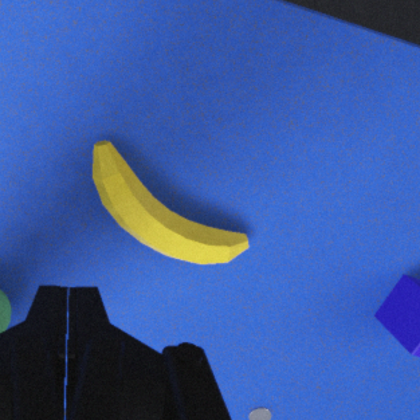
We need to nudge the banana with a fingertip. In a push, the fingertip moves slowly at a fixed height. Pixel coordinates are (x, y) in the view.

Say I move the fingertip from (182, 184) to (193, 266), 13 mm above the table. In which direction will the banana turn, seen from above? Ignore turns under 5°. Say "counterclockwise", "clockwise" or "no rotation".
clockwise
